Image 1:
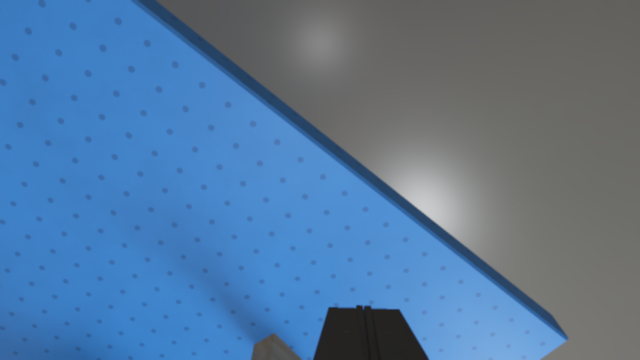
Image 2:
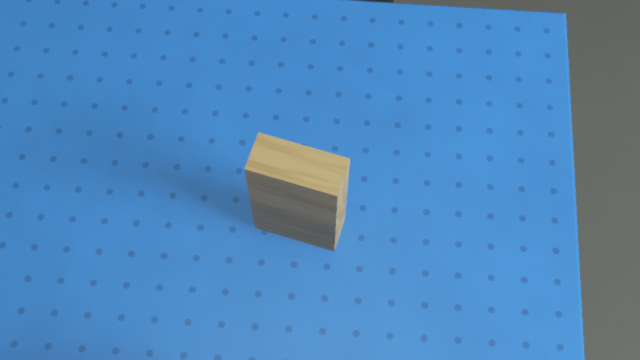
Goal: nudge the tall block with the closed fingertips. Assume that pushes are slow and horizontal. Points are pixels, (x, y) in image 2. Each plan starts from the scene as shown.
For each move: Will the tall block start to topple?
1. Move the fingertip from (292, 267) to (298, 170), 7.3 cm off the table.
Yes.
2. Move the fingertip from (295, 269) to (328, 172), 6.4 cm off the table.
Yes.
